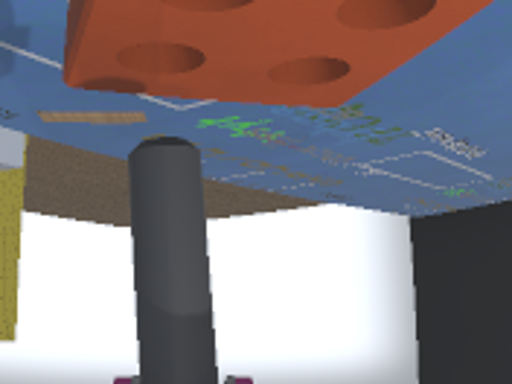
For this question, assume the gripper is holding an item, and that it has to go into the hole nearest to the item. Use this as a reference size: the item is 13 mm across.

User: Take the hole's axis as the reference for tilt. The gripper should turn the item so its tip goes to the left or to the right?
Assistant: So the tip goes to the right.
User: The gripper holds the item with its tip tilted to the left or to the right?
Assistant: The tip is tilted to the left.
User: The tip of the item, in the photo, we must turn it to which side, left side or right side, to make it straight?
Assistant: right
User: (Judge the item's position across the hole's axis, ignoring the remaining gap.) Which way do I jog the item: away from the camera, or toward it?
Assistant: toward
